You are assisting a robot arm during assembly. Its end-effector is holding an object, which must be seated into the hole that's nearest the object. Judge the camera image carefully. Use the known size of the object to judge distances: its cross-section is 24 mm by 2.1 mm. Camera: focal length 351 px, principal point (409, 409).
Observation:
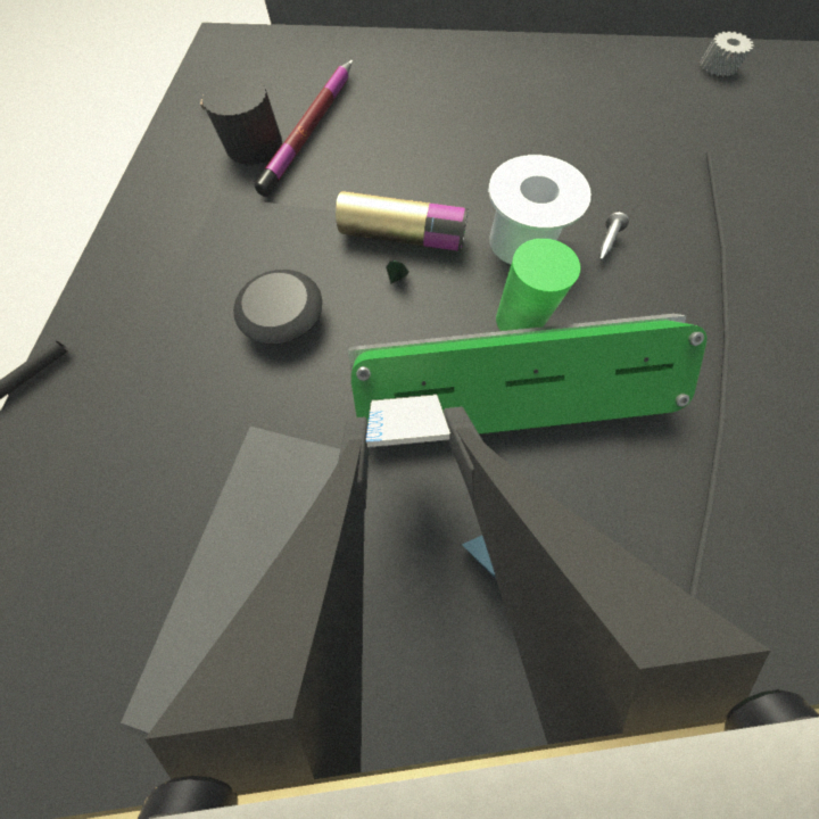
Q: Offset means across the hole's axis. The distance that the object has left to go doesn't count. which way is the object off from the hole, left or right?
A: left
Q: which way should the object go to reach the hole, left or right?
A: right
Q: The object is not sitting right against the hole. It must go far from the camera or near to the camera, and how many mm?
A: Far from the camera, by 3.5 mm.
